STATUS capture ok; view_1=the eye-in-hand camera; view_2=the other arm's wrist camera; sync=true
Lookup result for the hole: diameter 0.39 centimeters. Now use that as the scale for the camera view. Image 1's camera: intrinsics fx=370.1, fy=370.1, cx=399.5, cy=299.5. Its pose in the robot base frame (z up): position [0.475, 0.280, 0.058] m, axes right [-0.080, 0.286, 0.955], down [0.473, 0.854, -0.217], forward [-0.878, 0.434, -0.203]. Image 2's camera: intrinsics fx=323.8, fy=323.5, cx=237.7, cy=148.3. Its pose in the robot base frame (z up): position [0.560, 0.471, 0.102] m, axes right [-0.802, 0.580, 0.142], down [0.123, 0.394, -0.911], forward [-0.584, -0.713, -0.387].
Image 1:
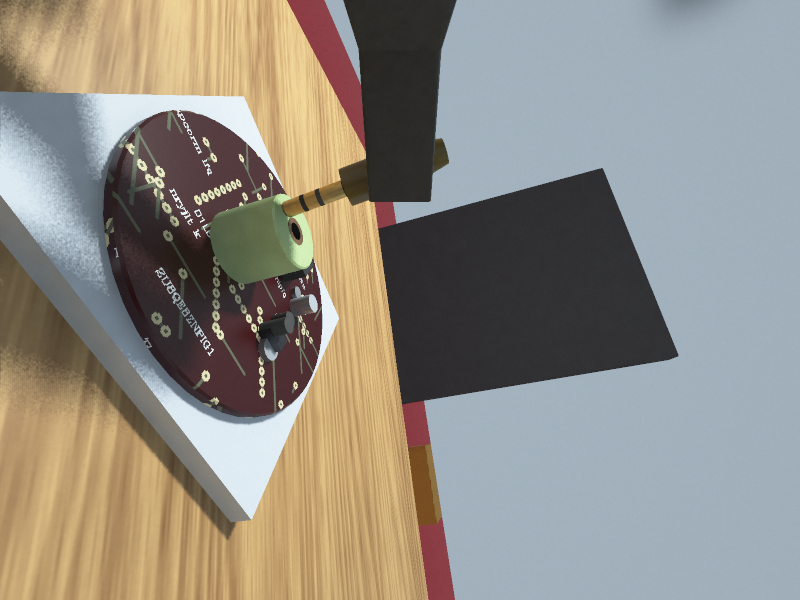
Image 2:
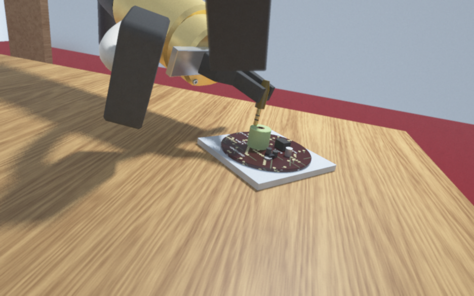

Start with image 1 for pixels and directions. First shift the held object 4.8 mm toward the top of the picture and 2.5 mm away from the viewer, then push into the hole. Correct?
No. That move goes the wrong way. Tilt the held object's back end 4° toward the bottom of the picture and 7° toward the viewer, pivoting on its tip. Shift the held object 4.8 mm toward the bottom of the picture and 2.5 mm away from the viewer. Then guide it straight in.
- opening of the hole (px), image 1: [295, 231]
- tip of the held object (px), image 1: [284, 210]
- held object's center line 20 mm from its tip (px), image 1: [373, 177]
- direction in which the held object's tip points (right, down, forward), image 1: [-0.94, 0.32, 0.10]
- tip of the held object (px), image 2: [255, 125]
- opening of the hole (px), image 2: [260, 127]
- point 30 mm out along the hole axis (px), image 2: [267, 89]
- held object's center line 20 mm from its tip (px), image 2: [261, 100]
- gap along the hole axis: 0.3 mm
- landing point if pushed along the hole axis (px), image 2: [255, 125]
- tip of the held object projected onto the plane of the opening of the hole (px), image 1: [283, 210]

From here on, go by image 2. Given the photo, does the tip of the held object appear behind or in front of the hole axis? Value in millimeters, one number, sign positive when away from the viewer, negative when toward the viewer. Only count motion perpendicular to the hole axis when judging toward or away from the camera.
2.7

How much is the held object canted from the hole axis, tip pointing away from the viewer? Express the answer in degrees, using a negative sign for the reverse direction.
-7

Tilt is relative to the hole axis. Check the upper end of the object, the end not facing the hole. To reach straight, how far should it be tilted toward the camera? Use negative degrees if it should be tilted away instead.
7°
